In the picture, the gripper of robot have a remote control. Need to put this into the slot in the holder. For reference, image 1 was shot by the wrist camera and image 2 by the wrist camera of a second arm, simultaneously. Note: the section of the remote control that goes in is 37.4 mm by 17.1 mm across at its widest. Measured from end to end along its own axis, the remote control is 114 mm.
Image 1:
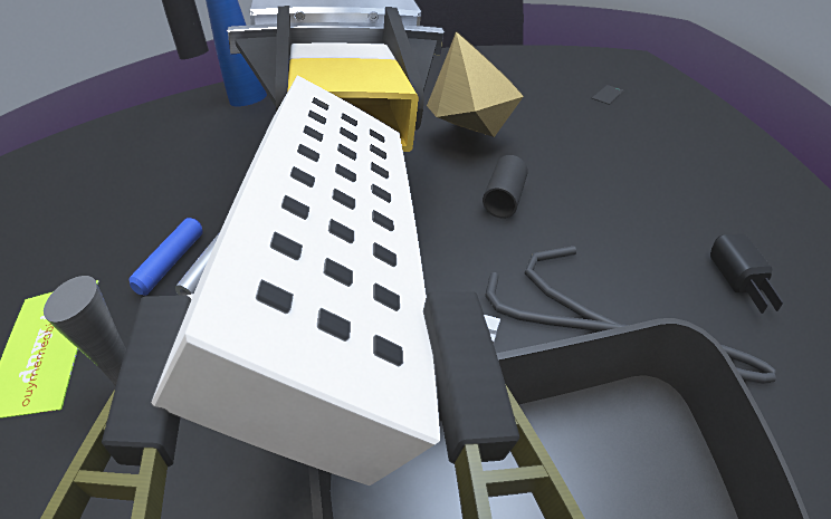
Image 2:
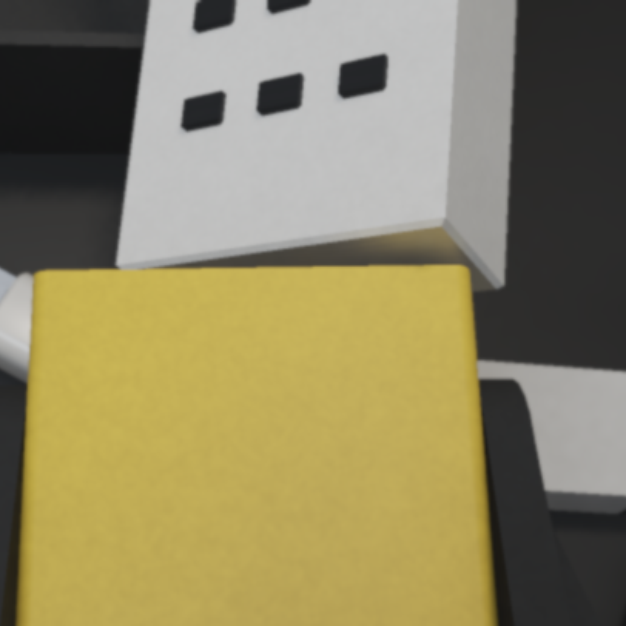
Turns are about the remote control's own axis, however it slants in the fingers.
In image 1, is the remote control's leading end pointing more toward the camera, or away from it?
away
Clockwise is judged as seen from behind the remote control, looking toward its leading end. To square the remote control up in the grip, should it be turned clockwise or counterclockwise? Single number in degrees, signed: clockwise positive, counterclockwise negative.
-30
